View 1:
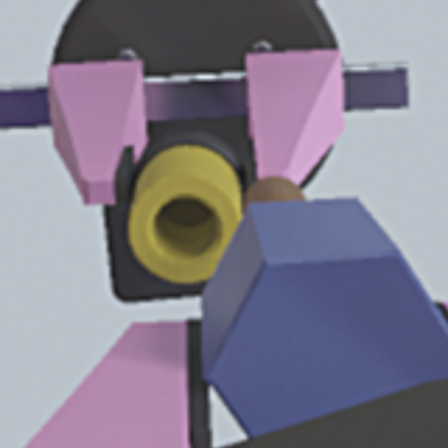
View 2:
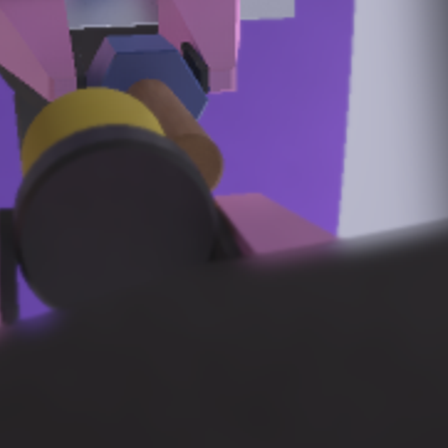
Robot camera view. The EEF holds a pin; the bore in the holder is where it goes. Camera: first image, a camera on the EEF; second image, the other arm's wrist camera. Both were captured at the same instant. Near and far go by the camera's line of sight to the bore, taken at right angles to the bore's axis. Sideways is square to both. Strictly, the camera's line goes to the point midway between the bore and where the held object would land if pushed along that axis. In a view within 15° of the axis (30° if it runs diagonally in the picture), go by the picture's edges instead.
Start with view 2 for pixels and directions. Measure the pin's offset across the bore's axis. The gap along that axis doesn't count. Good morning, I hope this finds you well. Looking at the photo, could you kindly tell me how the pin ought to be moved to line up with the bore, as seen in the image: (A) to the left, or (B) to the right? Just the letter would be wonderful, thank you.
A
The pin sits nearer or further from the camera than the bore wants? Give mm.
Further, 11.2 mm.
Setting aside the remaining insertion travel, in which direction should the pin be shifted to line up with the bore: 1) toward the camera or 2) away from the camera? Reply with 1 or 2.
1
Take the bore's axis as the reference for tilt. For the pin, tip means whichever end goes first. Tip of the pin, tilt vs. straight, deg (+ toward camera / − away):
6°
